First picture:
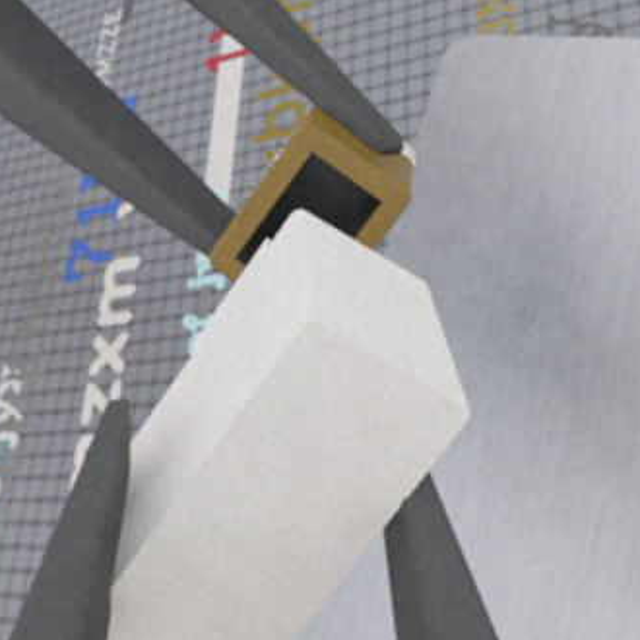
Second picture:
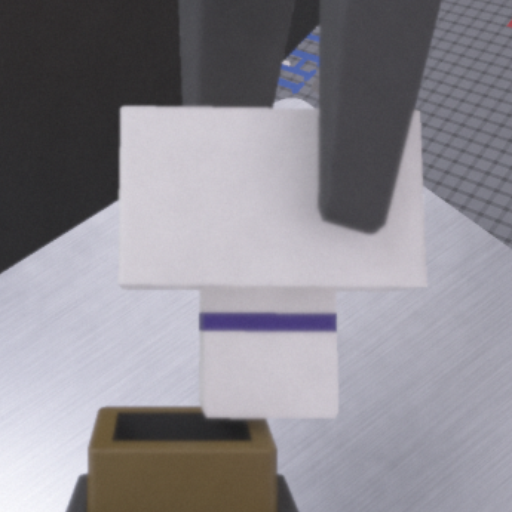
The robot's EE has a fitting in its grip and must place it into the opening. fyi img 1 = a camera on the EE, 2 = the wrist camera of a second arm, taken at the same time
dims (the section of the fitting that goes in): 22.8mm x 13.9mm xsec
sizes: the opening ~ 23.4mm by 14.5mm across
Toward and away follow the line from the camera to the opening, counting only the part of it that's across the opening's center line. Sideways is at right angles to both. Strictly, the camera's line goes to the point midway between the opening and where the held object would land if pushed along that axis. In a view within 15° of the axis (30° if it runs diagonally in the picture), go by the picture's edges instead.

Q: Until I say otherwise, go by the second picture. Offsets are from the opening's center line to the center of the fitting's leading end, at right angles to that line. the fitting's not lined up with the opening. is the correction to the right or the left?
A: to the left

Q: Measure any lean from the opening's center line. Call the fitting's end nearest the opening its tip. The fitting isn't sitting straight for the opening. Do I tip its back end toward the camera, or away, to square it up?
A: Toward

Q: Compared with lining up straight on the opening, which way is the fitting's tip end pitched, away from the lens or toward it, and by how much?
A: Toward the lens, 12°

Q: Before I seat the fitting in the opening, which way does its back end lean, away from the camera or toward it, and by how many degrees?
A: Away from the camera, by 12 degrees.

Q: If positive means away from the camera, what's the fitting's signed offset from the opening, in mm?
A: +3 mm

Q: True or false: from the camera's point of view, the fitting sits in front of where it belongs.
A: False

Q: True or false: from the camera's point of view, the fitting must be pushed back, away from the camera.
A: False
